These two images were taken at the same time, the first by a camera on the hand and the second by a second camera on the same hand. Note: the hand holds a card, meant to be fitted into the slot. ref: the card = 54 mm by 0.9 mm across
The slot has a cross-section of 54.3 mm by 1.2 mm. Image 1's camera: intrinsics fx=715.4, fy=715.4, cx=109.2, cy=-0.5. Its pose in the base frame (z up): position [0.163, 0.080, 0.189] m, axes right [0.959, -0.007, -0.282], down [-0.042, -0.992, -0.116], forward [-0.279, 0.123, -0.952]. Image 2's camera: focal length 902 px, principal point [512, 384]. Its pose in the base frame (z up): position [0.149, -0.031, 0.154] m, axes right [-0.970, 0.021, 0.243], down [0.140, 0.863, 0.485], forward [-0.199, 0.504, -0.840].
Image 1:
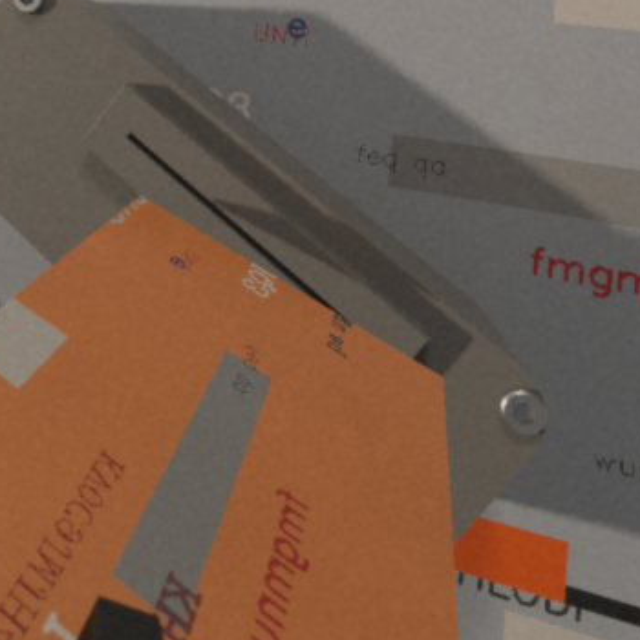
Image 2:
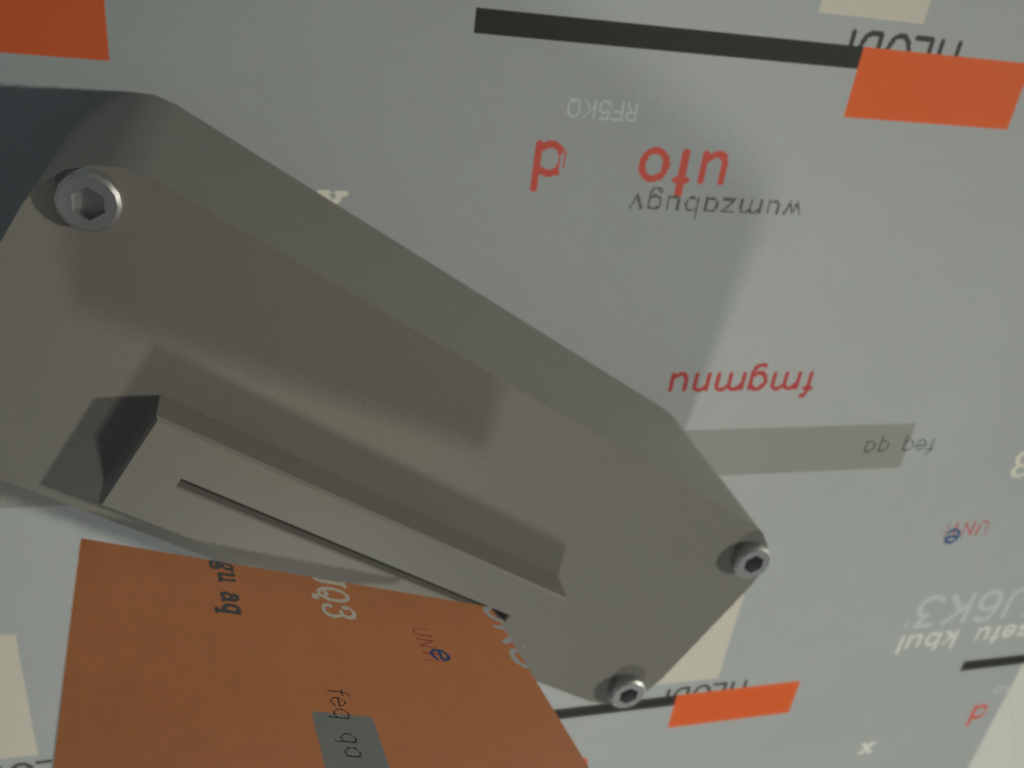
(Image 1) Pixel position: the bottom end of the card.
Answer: [279, 281]
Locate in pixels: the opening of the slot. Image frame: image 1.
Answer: [241, 232]
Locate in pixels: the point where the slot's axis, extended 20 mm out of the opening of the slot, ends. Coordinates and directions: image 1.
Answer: [227, 257]
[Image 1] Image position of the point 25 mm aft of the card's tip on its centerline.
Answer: [245, 354]
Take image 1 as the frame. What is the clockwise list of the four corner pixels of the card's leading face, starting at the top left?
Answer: [147, 199], [433, 371], [431, 376], [145, 203]
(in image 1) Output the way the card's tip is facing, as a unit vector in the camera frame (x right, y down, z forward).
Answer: [0.40, -0.03, 0.92]
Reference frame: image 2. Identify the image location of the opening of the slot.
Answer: [358, 557]
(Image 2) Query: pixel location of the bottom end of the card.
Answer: [306, 578]
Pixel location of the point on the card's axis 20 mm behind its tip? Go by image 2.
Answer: [335, 674]
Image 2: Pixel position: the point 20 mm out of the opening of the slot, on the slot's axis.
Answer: [375, 663]
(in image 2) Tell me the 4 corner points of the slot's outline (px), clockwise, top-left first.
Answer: [188, 483], [503, 613], [498, 619], [184, 490]
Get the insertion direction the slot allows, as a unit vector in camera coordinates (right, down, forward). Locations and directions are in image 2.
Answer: [-0.24, -0.48, 0.84]
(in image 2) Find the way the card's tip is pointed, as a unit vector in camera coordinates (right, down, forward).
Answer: [-0.36, -0.33, 0.87]
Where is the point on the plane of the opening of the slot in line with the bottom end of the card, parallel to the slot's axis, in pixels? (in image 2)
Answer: [302, 534]
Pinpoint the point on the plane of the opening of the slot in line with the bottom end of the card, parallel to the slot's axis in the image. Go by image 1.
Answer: [281, 268]
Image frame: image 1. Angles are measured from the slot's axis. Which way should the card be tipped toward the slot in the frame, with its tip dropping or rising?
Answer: dropping
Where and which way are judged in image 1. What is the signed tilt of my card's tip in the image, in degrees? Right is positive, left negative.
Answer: 7.1°
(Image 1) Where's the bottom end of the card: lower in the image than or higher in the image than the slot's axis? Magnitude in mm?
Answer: 5.7 mm lower
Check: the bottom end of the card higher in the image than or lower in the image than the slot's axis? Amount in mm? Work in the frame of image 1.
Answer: 5.7 mm lower
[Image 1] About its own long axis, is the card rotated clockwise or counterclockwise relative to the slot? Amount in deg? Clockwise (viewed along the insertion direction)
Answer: 11.8° counterclockwise
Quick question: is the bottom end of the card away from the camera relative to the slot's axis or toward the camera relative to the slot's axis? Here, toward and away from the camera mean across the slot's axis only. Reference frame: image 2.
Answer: toward
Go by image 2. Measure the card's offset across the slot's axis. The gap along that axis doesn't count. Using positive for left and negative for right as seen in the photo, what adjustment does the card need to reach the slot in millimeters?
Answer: -7.2 mm
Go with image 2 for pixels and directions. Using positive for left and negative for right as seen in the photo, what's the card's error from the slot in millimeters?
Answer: +7.2 mm
